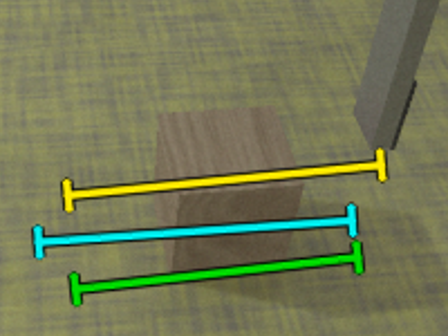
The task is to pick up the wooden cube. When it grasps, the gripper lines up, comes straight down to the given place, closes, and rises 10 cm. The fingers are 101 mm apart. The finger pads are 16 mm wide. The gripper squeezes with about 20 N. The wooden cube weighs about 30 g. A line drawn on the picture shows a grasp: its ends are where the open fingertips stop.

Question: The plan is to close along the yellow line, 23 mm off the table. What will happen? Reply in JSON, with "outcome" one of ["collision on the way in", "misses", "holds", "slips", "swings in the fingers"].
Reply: {"outcome": "holds"}
